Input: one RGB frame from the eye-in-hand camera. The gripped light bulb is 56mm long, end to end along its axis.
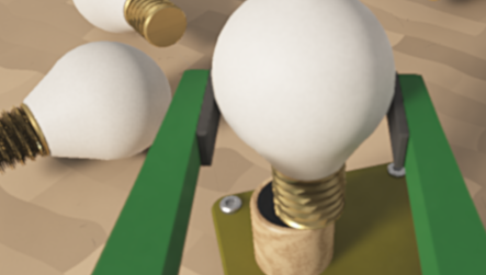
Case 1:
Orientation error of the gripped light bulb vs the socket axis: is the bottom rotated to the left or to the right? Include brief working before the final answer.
Bottom at (310,204)
50 mm back along its center line: (302,20)
If it were straight, that would be at (311,20)
The difference has a component of 8.3 px to the left
At about 5.46 px/mm, that's 8.3 / 5.46 = 1.5 mm
Its top leans asin(1.5 / 50) = 2° that way, so its bottom points to the right
Final answer: right
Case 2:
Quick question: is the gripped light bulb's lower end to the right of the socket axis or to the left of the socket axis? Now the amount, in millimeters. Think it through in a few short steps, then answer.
Bottom at (310,204), socket at (293,200)
Gap along the axis ≈ 0.4 mm
Pushed straight in, it lands at (310,206)
Its miss has a component of 17.3 px to the right
Scale that way ≈ 4.17 px/mm
Offset = 17.3 / 4.17 = 4.1 mm
Final answer: right, 4.1 mm
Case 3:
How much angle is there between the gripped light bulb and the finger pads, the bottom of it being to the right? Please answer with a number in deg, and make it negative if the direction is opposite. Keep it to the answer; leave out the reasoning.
2
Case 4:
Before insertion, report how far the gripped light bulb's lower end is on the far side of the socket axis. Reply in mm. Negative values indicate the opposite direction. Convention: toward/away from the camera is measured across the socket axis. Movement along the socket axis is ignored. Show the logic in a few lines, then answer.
Bottom at (310,204), socket at (293,200)
Gap along the axis ≈ 0.4 mm
Pushed straight in, it lands at (310,206)
Its miss has a component of 6.1 px nearer to the camera
Scale that way ≈ 3.09 px/mm
Offset = 6.1 / 3.09 = 2.0 mm
Final answer: -2.0
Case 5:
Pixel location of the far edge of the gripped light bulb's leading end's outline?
(309,181)
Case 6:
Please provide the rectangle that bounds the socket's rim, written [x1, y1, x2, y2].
[256, 174, 329, 228]
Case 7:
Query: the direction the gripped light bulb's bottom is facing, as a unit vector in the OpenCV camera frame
[-0.02, 0.76, 0.65]
